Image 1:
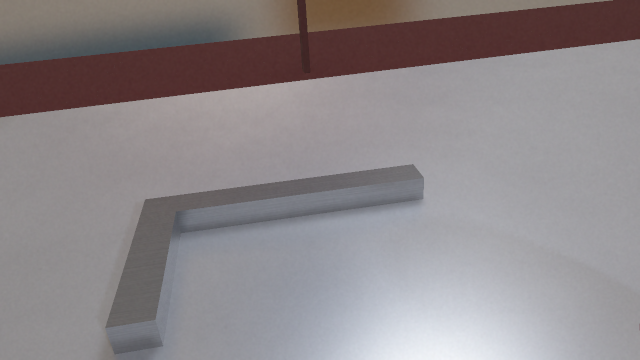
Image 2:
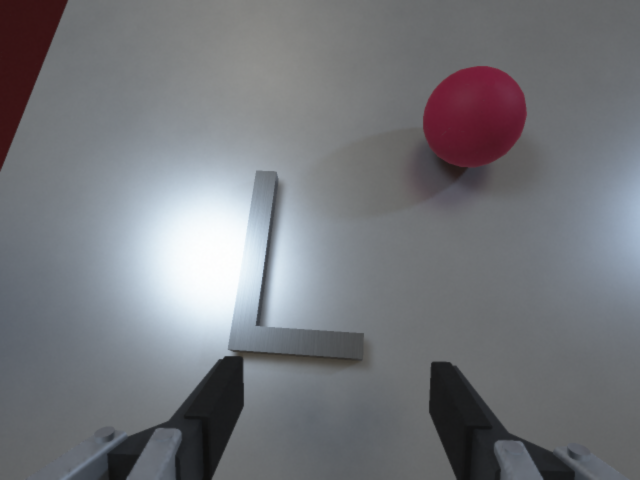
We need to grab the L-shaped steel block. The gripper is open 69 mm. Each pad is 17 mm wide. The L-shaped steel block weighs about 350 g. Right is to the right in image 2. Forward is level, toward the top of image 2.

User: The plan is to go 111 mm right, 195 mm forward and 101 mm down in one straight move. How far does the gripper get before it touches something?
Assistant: About 198 mm
